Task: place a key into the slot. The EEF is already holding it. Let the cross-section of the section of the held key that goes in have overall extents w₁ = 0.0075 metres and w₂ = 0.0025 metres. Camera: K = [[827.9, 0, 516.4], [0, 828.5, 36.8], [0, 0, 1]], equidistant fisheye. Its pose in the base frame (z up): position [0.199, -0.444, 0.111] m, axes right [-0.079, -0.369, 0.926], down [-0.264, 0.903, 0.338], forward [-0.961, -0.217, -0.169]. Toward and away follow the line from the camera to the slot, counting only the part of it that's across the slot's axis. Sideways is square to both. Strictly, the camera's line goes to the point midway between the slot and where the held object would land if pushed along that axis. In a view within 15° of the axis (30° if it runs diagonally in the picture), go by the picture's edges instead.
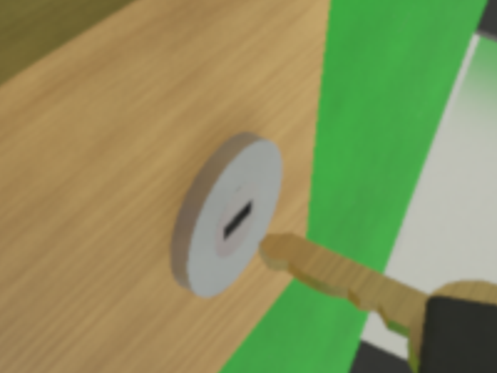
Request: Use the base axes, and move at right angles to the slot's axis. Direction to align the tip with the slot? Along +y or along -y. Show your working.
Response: Move toward the bottom of the picture ≈ -1.8 mm, along [0.13, 0.99, 0.00]
Move to the far side ≈ 4.4 mm, along [-0.99, 0.13, 0.00]
y: -1.8 × 0.99 + 4.4 × 0.13 = -1.2 mm
Answer: -y

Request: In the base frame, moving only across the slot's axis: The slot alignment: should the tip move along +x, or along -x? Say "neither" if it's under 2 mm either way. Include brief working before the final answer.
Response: Move toward the bottom of the picture ≈ -1.8 mm, along [0.13, 0.99, 0.00]
Move to the far side ≈ 4.4 mm, along [-0.99, 0.13, 0.00]
x: -1.8 × 0.13 + 4.4 × -0.99 = -4.6 mm
Answer: -x

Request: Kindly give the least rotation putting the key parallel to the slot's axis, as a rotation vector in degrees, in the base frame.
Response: [0, 0, 0]

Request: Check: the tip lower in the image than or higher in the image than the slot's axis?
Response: Lower

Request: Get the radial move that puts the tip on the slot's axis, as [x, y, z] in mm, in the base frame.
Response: [-4.6, -1.2, 0.0]

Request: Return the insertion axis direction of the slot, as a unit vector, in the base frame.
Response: [0.00, 0.00, -1.00]

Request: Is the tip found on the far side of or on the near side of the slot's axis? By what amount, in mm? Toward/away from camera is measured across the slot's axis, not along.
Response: 4.4 mm to the near side

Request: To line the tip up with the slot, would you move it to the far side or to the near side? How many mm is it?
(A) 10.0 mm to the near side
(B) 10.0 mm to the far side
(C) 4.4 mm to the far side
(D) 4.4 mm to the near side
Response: C

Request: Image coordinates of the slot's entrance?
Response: [237, 219]

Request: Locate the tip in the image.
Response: [262, 244]

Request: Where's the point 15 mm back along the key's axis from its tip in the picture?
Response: [348, 285]

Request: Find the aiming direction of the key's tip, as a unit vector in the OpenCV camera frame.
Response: [-0.93, -0.34, 0.17]

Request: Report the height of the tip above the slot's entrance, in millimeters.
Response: 7.3

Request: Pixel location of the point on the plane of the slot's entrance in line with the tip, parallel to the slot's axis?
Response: [223, 224]

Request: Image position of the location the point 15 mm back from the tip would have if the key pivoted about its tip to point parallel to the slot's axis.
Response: [348, 285]
